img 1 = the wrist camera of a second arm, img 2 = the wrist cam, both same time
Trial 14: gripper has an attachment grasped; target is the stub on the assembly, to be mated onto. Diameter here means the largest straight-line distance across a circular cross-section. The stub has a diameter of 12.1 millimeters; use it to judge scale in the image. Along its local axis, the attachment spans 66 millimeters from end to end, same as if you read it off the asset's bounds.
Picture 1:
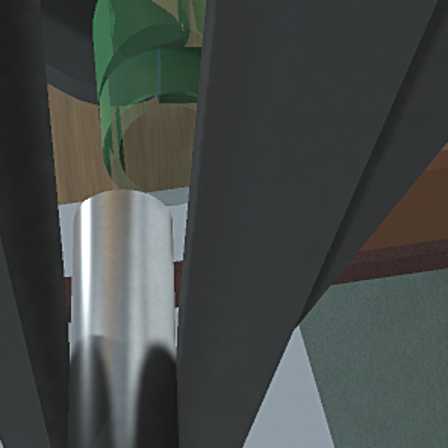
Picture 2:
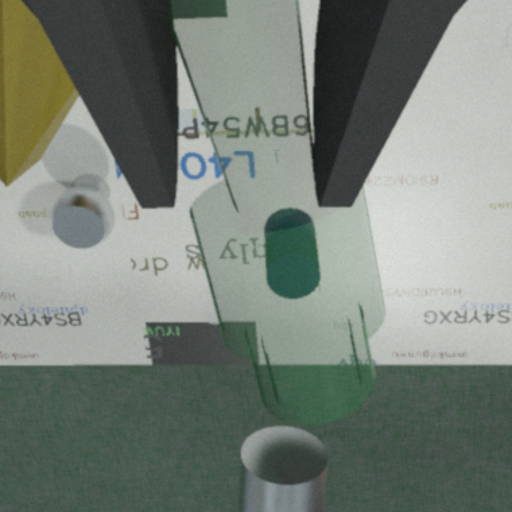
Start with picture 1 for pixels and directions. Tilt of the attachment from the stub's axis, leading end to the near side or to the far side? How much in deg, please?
Near side, 14°
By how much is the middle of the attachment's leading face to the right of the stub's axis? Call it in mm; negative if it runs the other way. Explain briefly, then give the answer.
Leading end at (169, 151), stub at (123, 223)
Gap along the axis ≈ 7.8 mm
Pushed straight on, it lands at (171, 199)
Its miss has a component of 48.4 px right
Scale that way ≈ 8.26 px/mm
Offset = 48.4 / 8.26 = 5.9 mm
So: 5.9
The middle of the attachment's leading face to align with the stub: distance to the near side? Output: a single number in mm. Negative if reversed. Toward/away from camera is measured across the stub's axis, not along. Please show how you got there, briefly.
Picture 1: leading end at (169, 151), stub at (123, 223)
Picture 2: leading end at (317, 384), stub at (284, 454)
Let g be the gap along the axis, d the offset away from picture 1's camera, and s the offset to the right in picture 1
s ≈ 5.9 mm
In picture 1 it looks 8.8 mm out along the axis: 0.75 g - 0.66 d + 0.02 s = 8.8
In picture 2 it looks 3.9 mm across the axis (right is positive): -1.0 d - 0.05 s = 3.9
Solving: g = 7.9 mm, d = -4.2 mm
So: -4.2
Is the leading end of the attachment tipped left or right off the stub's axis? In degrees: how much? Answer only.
Right, 3°
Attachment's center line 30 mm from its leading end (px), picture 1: (152, 36)
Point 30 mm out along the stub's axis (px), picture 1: (123, 54)
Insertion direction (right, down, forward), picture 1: [0.00, 0.85, -0.53]
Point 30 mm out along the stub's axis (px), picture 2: (297, 270)
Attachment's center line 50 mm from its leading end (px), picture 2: (246, 66)
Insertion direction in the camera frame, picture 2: [-0.03, 0.90, 0.44]
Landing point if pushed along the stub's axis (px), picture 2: (313, 428)
